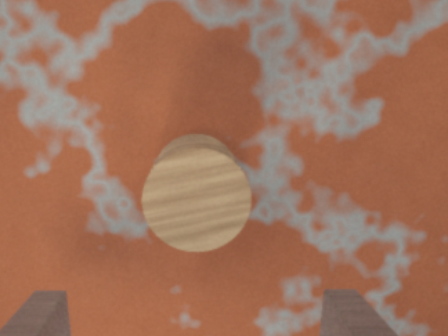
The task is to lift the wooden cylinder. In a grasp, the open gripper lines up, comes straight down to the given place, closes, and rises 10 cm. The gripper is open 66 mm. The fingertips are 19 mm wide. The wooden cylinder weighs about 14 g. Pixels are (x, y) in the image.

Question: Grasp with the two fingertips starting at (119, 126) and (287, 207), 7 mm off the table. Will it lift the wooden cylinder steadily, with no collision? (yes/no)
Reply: yes
